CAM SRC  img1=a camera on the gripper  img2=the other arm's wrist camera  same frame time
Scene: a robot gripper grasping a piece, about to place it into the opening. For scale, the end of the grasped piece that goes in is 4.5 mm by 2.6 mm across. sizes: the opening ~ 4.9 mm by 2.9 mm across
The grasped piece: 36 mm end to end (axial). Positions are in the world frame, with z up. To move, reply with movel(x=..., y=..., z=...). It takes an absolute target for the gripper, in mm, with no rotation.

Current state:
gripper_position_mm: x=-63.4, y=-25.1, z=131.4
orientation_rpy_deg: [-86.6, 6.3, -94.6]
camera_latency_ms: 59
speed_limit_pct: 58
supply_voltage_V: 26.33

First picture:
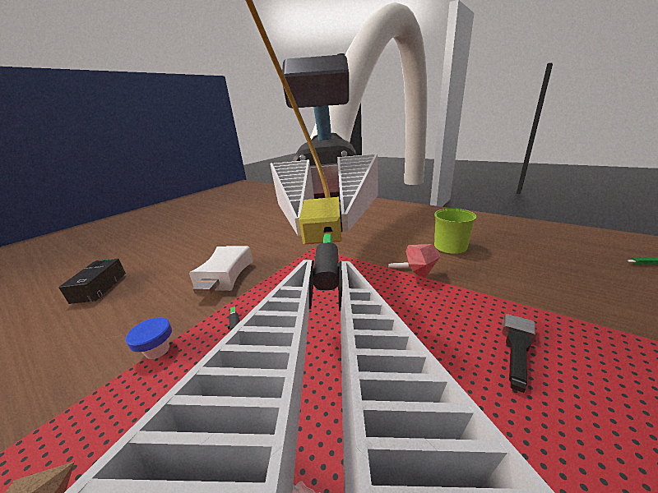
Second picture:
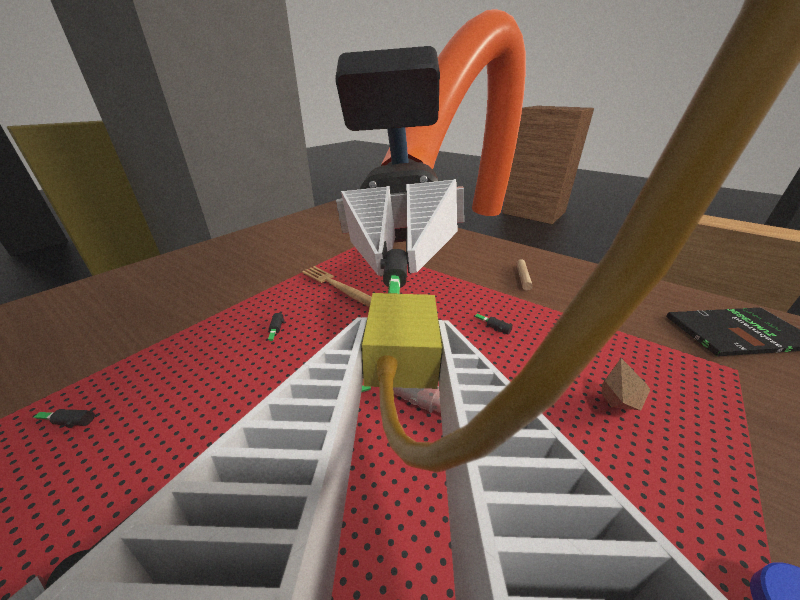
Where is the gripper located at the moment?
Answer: x=-63.4, y=-25.1, z=131.4
